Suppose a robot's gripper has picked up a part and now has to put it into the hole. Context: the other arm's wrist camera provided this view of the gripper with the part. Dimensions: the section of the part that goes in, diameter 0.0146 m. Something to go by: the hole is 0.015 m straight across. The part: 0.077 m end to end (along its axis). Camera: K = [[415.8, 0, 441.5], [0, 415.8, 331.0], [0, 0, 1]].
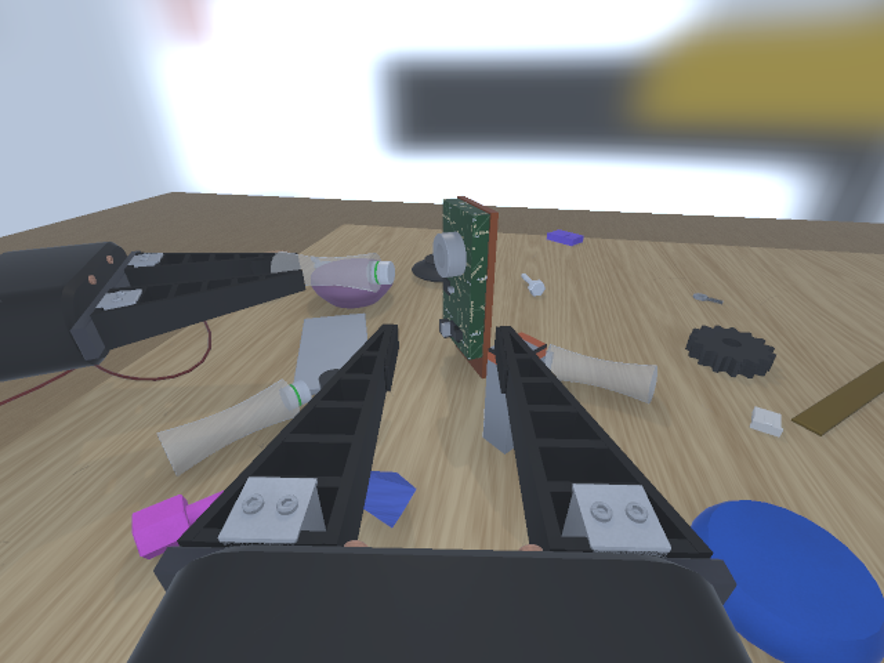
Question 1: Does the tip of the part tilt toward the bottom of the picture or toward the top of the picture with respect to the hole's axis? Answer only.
down
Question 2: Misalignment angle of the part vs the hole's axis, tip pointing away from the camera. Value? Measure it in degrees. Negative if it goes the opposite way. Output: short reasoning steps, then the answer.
If it were straight, the part would be seen about 77° from end-on
It's seen about 110° from end-on
Its rear end leans 110 - 77 = 33° further from the camera, so its tip points nearer to the camera
=> -33
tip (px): (391, 272)
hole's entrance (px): (440, 256)
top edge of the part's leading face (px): (391, 261)
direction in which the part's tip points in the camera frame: [0.97, 0.06, -0.23]
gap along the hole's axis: 29.5 mm
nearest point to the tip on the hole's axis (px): (394, 262)
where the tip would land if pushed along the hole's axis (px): (435, 266)
